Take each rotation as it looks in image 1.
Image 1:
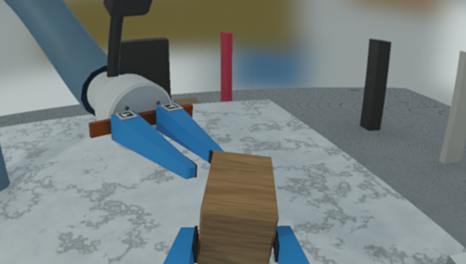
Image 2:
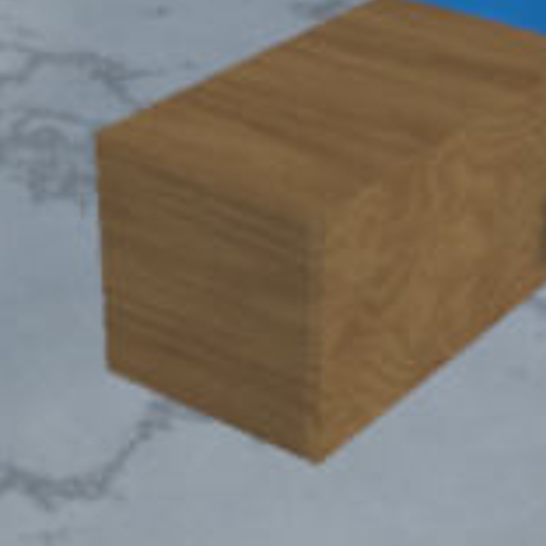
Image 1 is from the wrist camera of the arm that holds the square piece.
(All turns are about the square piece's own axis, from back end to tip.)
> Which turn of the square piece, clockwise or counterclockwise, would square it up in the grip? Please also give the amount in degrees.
Counterclockwise, 7°
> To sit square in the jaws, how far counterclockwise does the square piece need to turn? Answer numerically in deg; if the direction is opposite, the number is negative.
7
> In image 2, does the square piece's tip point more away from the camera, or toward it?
Toward
